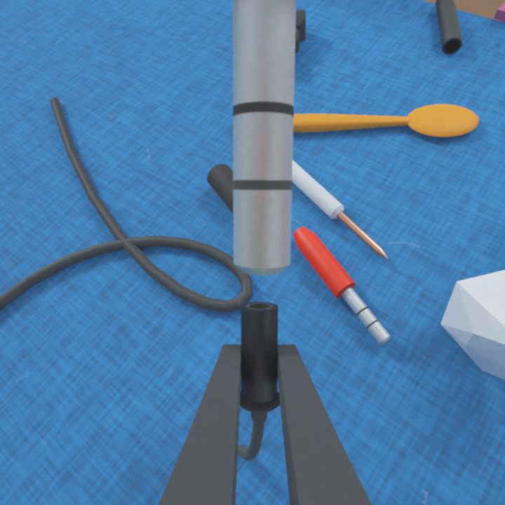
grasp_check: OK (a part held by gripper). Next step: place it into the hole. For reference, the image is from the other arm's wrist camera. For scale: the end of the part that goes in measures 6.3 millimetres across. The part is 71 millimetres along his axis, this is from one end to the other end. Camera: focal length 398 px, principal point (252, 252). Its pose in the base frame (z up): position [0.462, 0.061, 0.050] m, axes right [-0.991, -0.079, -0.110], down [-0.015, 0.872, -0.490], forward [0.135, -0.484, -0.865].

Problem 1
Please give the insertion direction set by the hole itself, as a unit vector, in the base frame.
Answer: [0.00, 0.81, -0.58]
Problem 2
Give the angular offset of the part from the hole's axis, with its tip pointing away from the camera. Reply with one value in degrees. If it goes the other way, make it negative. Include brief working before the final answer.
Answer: If it were straight, the part would be seen about 81° from end-on
It's seen about 78° from end-on
Its tail end leans 81 - 78 = 3° closer to the camera, so its tip points farther from the camera
Final answer: 3
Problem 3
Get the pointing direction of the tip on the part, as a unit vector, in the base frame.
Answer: [0.01, 0.78, -0.63]
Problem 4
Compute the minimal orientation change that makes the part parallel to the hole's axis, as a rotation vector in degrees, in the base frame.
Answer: [3, 0, 1]
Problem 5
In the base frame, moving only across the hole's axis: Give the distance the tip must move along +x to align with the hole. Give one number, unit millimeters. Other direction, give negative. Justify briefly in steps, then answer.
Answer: Move right ≈ -0.4 mm, along [-0.99, -0.07, -0.09]
Move farther from the camera ≈ 86.9 mm, along [0.12, -0.58, -0.81]
x: -0.4 × -0.99 + 86.9 × 0.12 = 10.8 mm
Final answer: 10.8
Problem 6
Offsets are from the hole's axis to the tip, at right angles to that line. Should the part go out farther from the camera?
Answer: Yes
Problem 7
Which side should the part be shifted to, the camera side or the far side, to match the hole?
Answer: The far side, 86.9 mm.
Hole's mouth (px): (259, 306)
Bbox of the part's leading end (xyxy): [242, 266, 281, 275]
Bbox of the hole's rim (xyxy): [249, 303, 269, 308]
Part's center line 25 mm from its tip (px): (264, 30)
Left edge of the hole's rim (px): (249, 306)
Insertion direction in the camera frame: [0.00, 0.99, 0.11]
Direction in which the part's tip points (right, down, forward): [-0.01, 0.99, 0.17]
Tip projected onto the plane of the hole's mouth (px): (261, 486)
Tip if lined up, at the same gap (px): (259, 228)
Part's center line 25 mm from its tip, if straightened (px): (262, 35)
